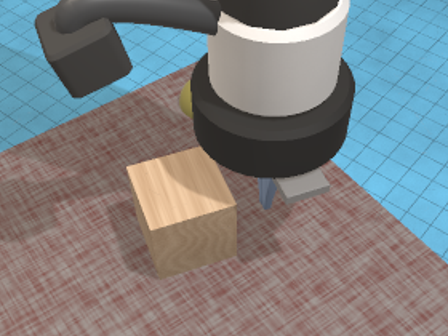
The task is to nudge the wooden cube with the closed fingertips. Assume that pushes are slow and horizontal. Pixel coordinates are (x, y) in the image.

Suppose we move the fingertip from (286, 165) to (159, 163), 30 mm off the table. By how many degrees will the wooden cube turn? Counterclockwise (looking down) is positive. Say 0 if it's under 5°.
40
